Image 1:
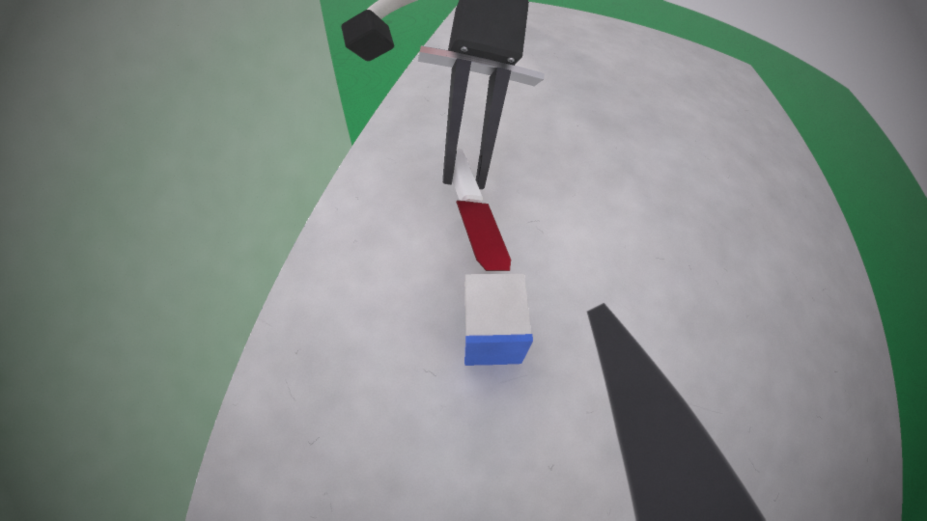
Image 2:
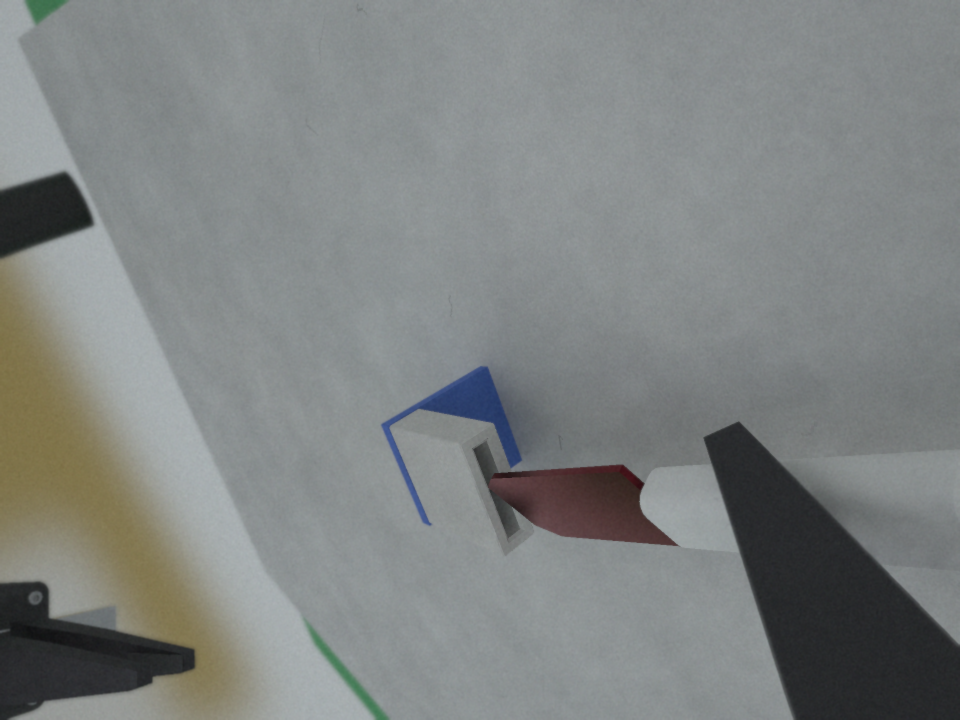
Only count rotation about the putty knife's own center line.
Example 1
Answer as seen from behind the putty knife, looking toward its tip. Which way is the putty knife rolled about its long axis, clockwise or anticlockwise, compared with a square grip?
Anticlockwise

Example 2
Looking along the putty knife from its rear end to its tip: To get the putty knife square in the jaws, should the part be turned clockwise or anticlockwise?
Clockwise

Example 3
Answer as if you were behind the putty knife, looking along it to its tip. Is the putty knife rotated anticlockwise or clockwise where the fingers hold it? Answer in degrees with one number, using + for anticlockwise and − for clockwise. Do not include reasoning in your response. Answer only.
+10

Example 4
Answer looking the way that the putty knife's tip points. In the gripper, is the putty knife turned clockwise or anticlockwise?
Anticlockwise
